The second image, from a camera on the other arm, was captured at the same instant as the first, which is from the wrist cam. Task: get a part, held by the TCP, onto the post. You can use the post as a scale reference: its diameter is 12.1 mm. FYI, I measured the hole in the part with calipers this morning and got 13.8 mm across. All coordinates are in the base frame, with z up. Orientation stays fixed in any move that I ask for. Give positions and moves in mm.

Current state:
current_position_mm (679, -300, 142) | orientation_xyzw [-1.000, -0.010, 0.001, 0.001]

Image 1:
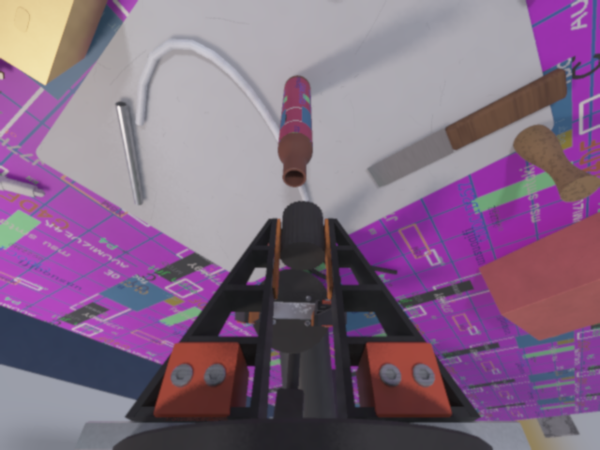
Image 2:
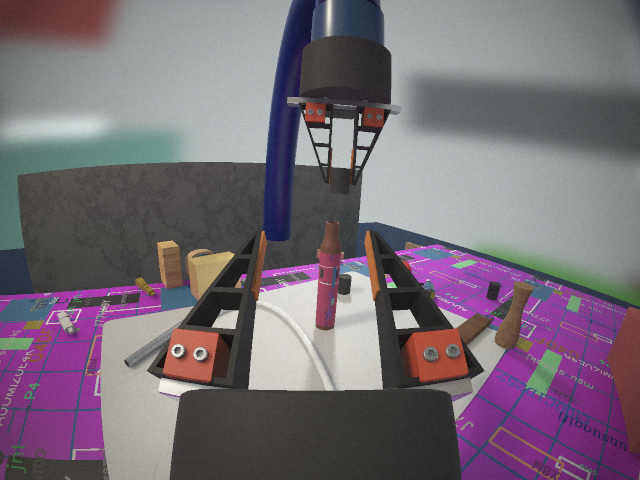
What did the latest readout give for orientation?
[-1.000, -0.010, 0.001, 0.001]
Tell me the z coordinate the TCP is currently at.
142
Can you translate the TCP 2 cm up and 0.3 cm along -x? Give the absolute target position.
(676, -300, 162)
